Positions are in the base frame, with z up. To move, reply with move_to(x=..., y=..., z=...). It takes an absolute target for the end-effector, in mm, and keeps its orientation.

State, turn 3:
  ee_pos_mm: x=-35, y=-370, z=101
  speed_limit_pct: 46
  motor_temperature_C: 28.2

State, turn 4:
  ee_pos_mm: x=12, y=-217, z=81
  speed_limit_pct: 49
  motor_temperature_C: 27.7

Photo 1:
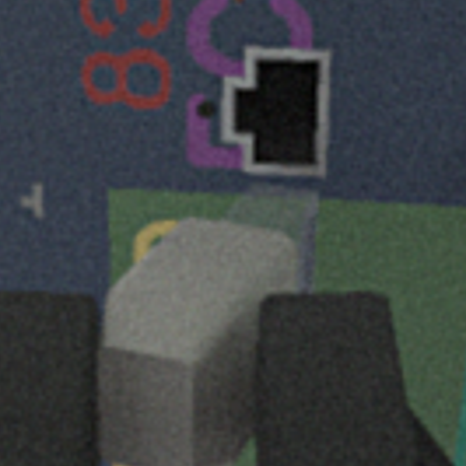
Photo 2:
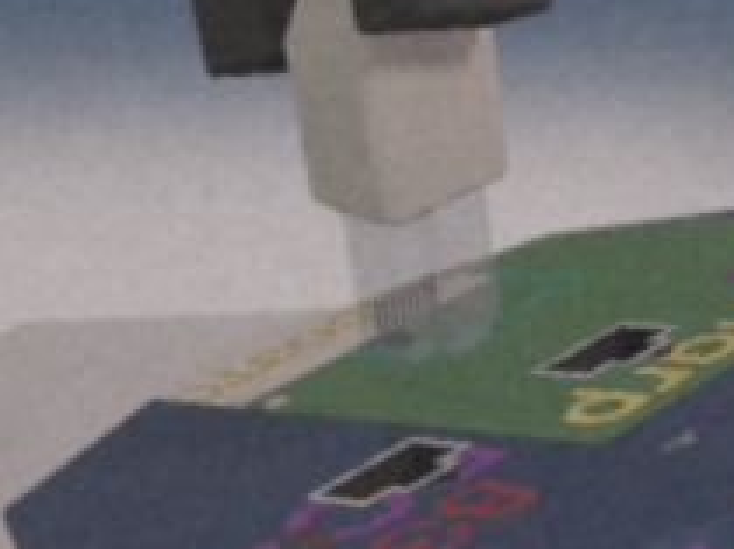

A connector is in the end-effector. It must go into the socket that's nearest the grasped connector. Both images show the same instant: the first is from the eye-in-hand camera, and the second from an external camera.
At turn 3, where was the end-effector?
x=-35, y=-370, z=101

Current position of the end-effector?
x=12, y=-217, z=81

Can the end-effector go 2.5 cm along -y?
move_to(x=12, y=-242, z=81)
